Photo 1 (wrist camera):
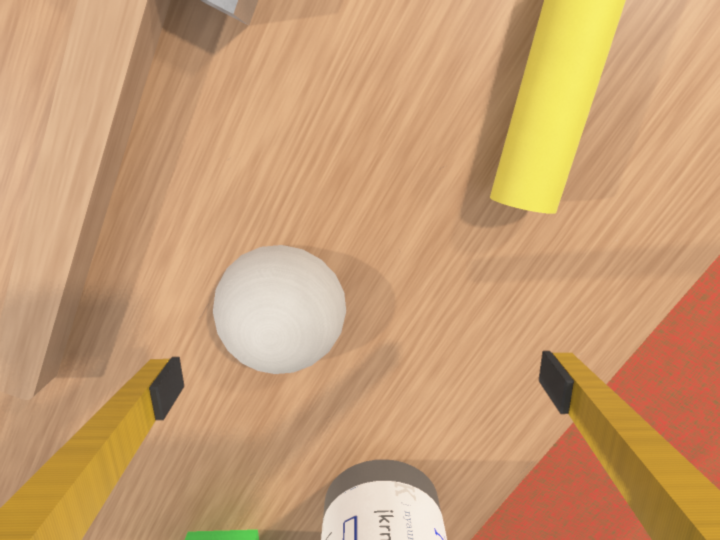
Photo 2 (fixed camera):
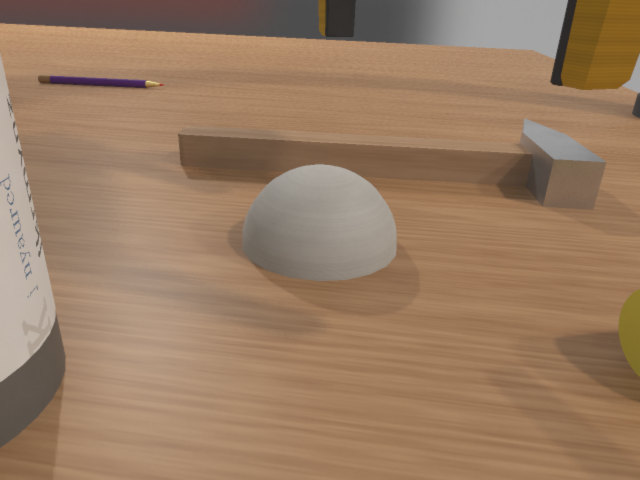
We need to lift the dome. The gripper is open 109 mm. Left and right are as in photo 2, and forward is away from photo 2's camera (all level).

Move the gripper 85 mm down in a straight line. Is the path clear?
No.
